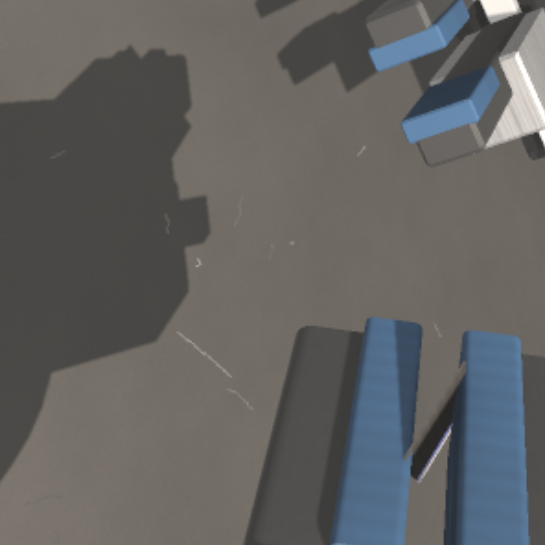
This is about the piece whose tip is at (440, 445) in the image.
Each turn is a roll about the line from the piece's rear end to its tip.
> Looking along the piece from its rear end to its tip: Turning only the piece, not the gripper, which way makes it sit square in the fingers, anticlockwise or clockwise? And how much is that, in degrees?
28.7° anticlockwise

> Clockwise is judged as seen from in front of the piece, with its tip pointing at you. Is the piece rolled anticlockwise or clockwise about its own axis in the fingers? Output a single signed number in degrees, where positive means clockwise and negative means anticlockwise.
-28.7

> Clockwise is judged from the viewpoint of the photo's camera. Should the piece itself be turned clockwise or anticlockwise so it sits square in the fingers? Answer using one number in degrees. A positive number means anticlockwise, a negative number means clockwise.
28.7
